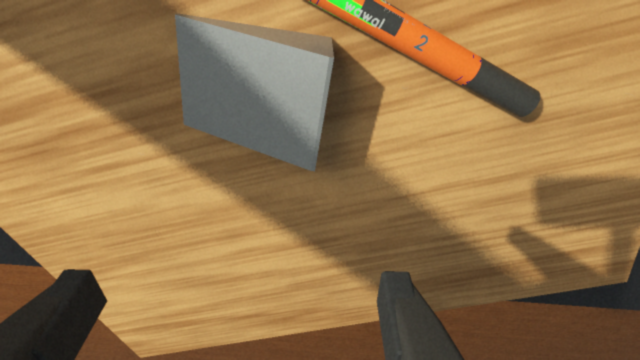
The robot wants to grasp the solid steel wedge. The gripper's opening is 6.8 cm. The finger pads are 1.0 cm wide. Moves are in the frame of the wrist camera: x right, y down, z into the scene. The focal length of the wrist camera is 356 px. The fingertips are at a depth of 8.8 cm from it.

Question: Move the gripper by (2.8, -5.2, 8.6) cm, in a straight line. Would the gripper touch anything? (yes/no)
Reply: no

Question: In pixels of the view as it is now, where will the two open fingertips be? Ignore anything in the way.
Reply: (266, 126) and (405, 128)
